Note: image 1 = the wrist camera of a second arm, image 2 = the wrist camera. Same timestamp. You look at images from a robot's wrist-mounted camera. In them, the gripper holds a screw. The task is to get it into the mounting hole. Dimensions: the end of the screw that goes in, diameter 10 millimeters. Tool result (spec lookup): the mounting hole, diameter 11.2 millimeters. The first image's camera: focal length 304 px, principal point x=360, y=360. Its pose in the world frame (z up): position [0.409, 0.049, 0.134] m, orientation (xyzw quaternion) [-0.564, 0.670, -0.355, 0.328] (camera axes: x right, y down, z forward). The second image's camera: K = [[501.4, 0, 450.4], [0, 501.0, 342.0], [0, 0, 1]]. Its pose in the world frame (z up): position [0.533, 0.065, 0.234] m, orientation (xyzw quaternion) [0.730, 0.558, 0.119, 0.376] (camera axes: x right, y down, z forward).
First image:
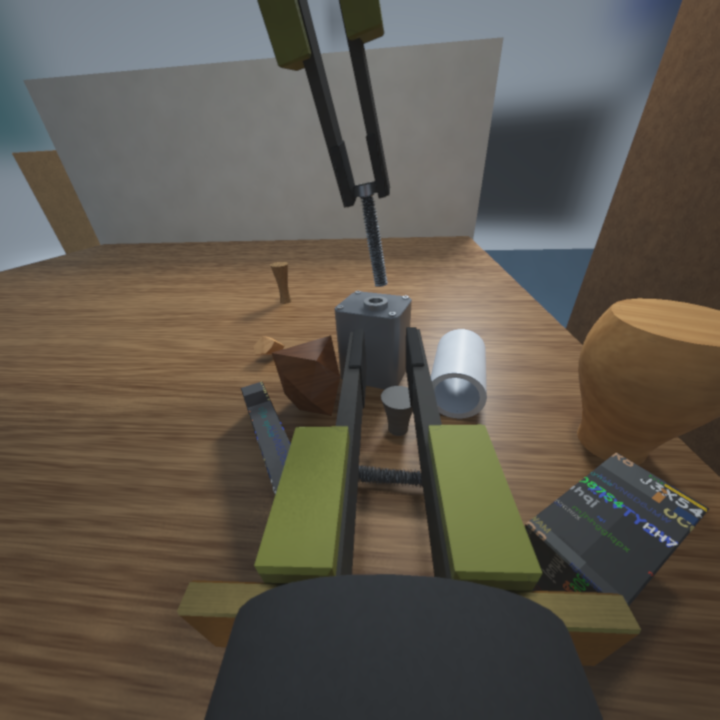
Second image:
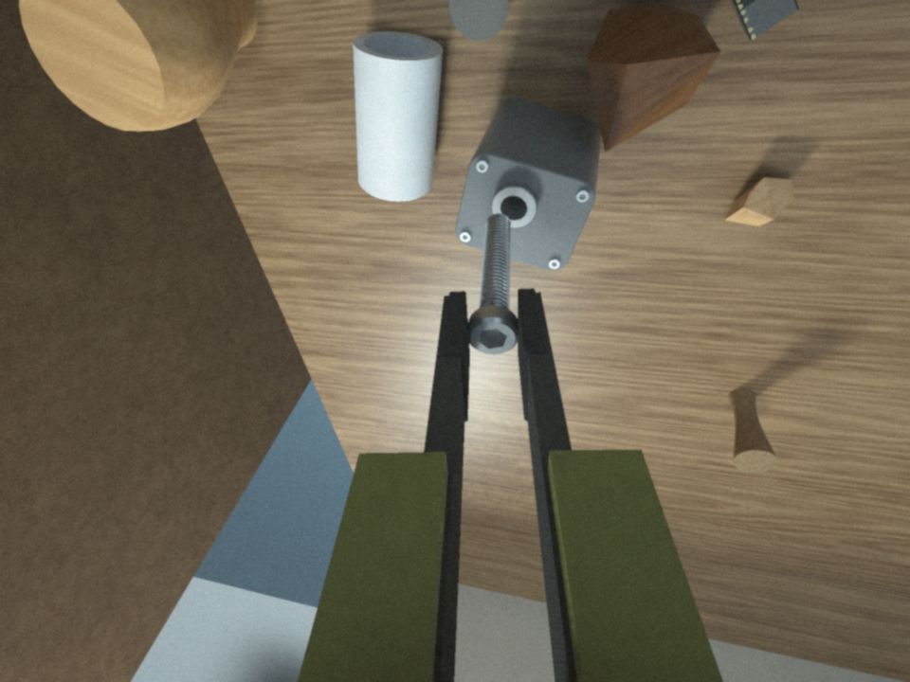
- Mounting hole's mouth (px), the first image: x=375, y=300
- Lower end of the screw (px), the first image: x=381, y=285
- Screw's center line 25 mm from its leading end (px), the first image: x=375, y=249
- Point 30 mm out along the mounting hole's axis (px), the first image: x=375, y=259
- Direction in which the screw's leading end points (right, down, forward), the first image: [0.19, 0.85, 0.50]
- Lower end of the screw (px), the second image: x=498, y=223
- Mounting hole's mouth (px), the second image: x=513, y=208
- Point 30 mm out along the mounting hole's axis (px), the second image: x=500, y=249
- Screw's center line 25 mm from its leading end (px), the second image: x=496, y=260
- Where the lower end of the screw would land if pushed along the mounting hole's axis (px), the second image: x=503, y=208
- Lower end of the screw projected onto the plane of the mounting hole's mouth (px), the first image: x=381, y=300

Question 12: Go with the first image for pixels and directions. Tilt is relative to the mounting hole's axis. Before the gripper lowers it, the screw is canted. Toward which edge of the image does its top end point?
Left

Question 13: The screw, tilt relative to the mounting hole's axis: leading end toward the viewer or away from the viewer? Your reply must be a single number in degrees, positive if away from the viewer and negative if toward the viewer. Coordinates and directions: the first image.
-1

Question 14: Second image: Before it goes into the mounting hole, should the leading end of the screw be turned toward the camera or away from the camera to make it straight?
toward

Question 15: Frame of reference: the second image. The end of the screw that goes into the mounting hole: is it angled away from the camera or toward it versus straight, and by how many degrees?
Away from the camera, 2°
